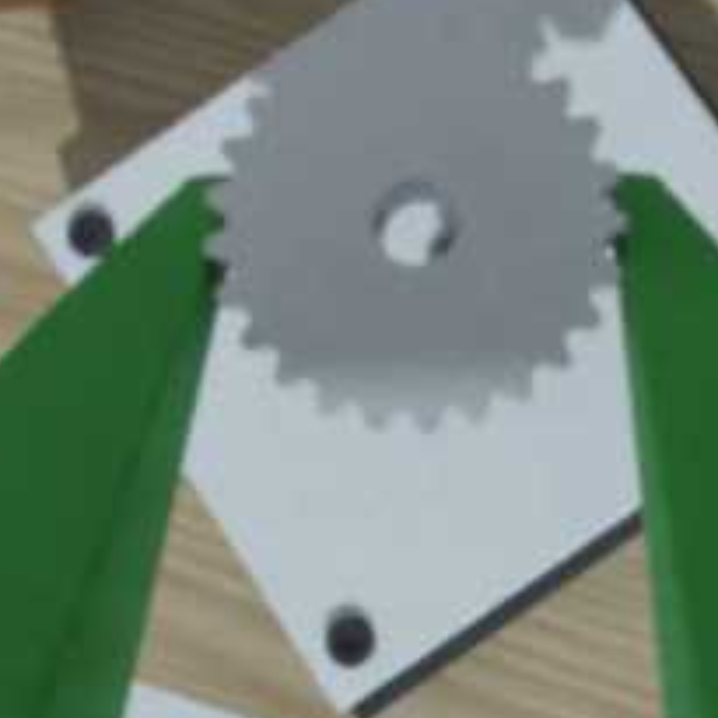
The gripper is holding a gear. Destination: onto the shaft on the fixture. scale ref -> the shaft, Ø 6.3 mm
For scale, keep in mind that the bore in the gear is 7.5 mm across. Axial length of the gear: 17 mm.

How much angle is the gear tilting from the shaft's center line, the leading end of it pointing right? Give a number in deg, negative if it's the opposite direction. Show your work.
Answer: Leading end at (422, 241)
10 mm back along its center line: (418, 229)
If it were straight, that would be at (407, 229)
The difference has a component of 10.6 px right
At about 10.87 px/mm, that's 10.6 / 10.87 = 1.0 mm
Its rear end leans asin(1.0 / 10) = 6° that way, so its leading end points left
Final answer: -6
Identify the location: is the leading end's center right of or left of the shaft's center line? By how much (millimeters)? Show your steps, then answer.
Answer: Leading end at (422, 241), shaft at (455, 253)
Gap along the axis ≈ 3.4 mm
Pushed straight on, it lands at (427, 244)
Its miss has a component of 28.3 px left
Scale that way ≈ 10.08 px/mm
Offset = 28.3 / 10.08 = 2.8 mm
Final answer: 2.8 mm left
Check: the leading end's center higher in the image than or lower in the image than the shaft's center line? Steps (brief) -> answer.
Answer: Leading end at (422, 241), shaft at (455, 253)
Gap along the axis ≈ 3.4 mm
Pushed straight on, it lands at (427, 244)
Its miss has a component of 8.7 px up in the image
Scale that way ≈ 10.11 px/mm
Offset = 8.7 / 10.11 = 0.9 mm
Final answer: higher
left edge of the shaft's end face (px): (436, 253)
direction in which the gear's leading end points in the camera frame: [0.00, 0.14, 0.99]
